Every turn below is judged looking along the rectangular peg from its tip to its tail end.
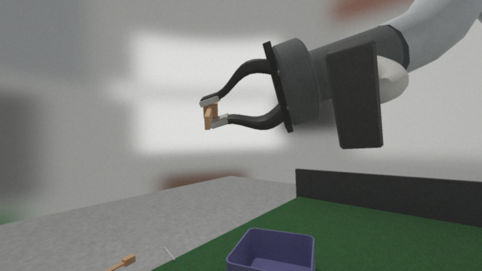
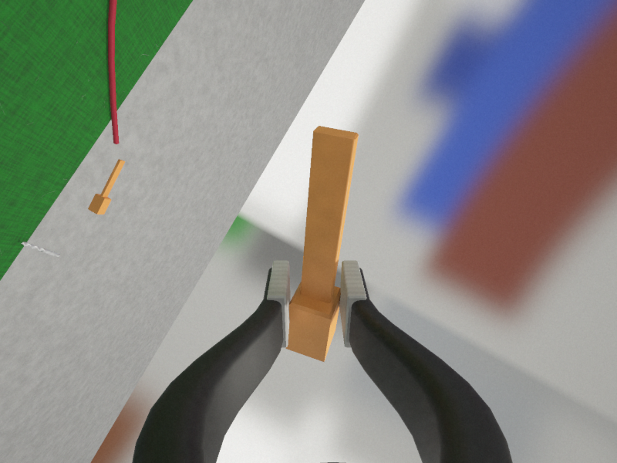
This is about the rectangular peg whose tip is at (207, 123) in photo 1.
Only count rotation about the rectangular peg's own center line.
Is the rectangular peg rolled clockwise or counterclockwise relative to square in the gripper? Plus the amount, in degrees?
clockwise, 19.3°
